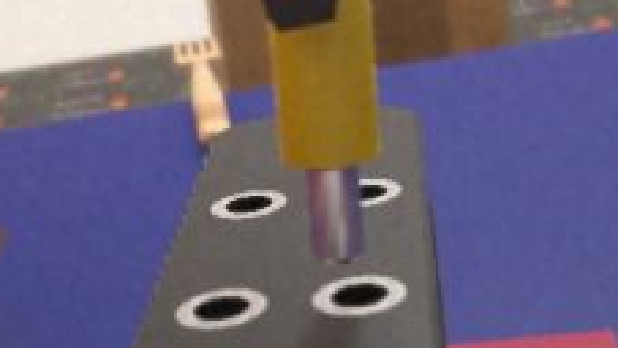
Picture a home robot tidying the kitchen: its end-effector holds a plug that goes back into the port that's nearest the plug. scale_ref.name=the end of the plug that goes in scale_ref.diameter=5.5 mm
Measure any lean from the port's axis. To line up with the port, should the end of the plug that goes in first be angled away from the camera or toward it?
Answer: away
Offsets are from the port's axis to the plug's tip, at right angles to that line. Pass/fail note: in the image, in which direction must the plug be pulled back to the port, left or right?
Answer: Right
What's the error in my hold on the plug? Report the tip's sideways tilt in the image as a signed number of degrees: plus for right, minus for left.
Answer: -3°
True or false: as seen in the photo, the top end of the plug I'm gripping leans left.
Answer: False
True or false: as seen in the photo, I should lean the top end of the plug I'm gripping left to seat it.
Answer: True
